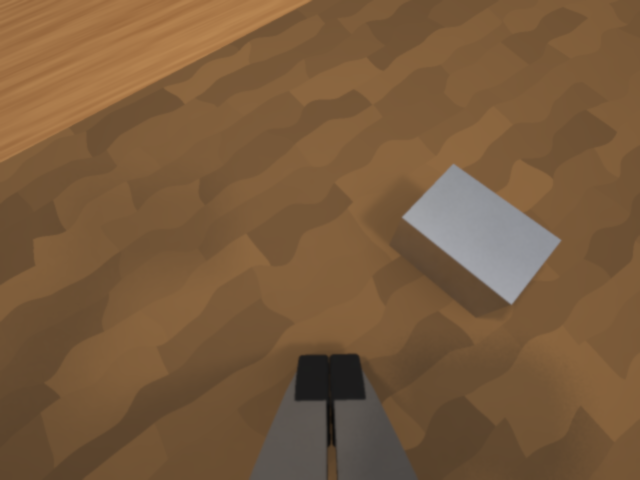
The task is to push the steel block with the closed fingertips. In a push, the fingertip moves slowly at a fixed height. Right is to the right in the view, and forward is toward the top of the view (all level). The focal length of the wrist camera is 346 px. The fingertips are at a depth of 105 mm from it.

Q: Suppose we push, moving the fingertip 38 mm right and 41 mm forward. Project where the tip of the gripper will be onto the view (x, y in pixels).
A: (437, 245)

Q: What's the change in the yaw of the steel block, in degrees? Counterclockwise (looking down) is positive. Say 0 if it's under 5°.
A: -23
